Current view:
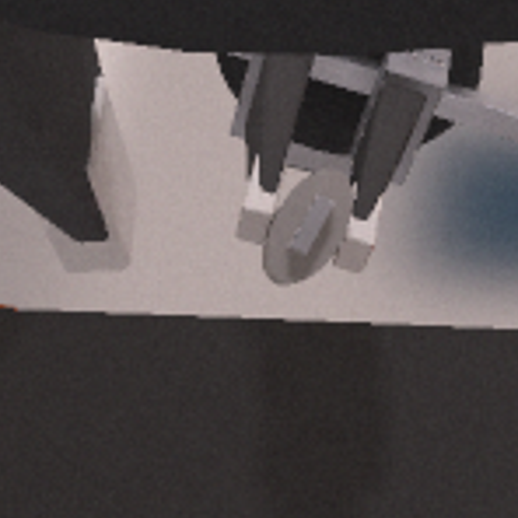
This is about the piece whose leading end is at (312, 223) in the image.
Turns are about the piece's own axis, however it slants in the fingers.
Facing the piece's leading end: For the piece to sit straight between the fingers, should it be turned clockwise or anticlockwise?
anticlockwise
